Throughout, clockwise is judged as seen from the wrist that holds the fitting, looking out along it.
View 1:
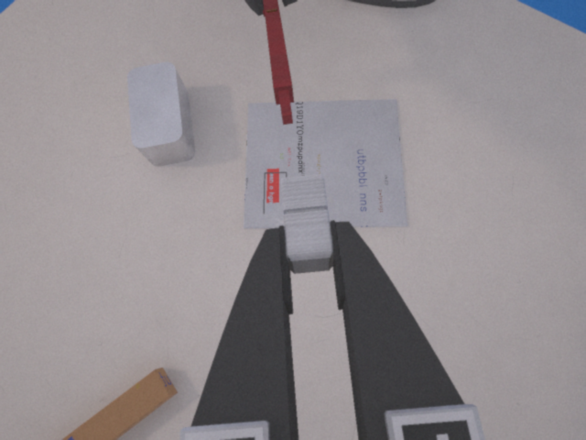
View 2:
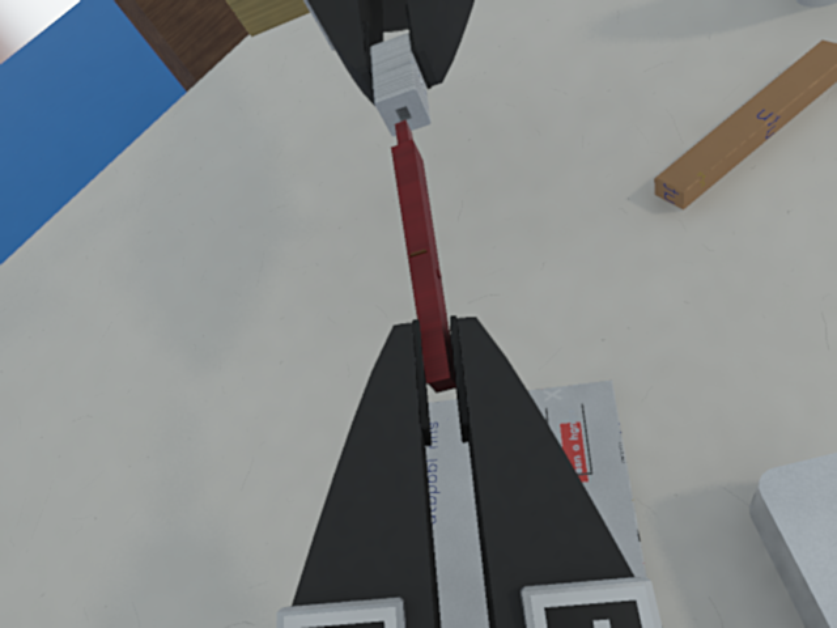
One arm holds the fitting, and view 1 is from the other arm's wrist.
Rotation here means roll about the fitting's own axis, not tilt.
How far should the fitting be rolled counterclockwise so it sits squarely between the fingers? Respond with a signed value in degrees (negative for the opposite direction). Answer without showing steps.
-15
